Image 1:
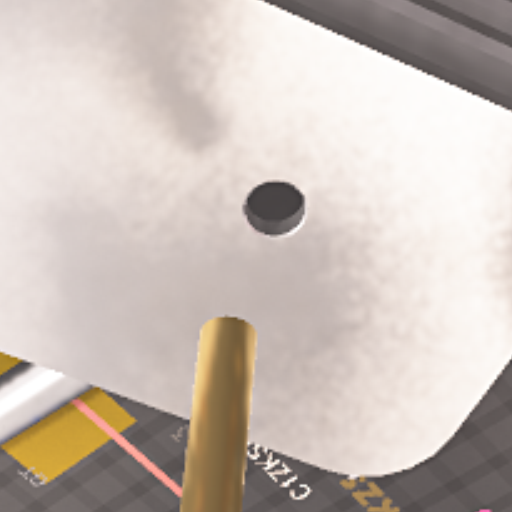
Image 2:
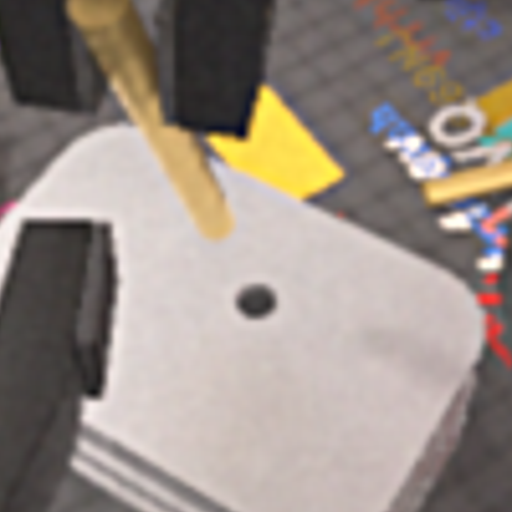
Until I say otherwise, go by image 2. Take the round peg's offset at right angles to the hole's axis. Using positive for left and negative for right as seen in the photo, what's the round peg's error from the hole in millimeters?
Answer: +6 mm
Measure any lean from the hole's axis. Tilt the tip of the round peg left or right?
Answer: Left
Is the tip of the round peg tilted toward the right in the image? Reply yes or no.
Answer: yes
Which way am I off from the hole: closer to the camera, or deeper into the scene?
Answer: Deeper into the scene.
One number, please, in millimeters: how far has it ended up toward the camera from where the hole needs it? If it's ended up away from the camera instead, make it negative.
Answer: -1 mm
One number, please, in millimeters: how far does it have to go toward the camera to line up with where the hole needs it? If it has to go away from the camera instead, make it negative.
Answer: +1 mm
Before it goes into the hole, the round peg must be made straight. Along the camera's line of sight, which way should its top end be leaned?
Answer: Away from the camera
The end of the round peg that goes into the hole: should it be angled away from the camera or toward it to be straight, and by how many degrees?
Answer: Toward the camera, 13°
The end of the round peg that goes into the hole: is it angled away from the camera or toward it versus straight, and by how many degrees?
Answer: Away from the camera, 13°
